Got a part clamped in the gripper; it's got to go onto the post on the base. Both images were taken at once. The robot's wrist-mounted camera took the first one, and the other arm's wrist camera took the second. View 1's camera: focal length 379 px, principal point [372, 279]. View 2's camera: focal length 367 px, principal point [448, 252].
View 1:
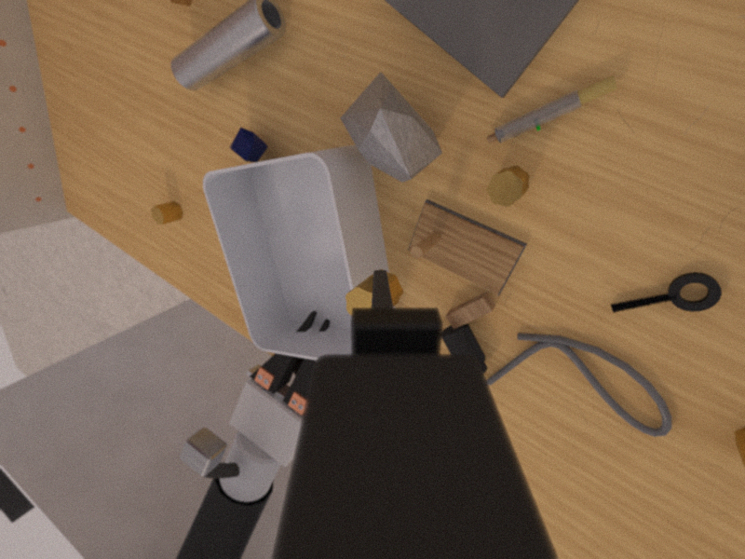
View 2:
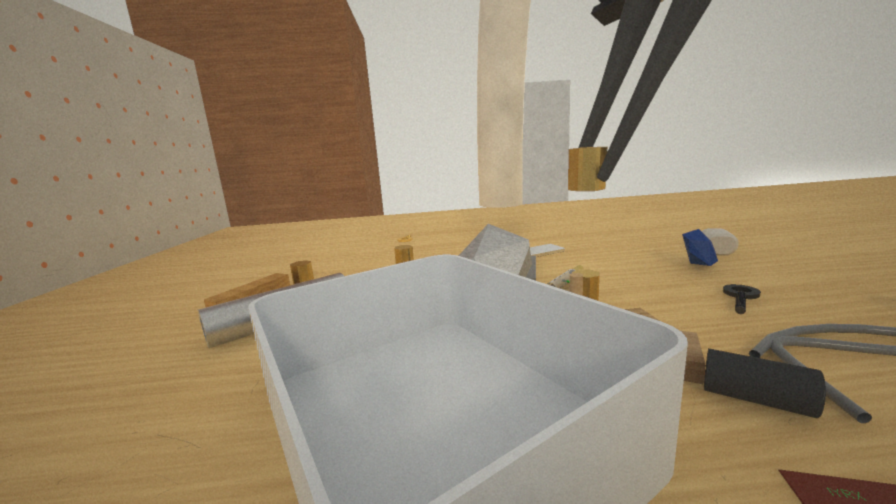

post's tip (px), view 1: [416, 252]
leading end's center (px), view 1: [385, 287]
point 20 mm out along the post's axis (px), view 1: [402, 263]
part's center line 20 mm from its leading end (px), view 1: [366, 304]
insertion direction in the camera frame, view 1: [0.49, -0.37, 0.79]
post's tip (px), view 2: [576, 274]
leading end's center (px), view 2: [586, 189]
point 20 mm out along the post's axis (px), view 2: [577, 242]
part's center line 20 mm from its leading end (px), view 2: [587, 153]
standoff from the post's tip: 51.1 mm
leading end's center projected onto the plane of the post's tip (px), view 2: [583, 274]
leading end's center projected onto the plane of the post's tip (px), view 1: [423, 255]
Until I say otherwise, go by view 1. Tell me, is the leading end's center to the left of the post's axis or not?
no
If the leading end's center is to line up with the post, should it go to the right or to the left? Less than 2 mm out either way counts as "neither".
left
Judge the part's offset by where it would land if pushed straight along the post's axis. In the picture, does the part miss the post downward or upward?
It misses downward in the picture.
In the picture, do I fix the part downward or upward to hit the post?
Fix it upward in the picture.
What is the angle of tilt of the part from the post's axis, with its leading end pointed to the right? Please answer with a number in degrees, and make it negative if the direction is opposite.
0
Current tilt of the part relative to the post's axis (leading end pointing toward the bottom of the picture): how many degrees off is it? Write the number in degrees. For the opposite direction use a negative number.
-1
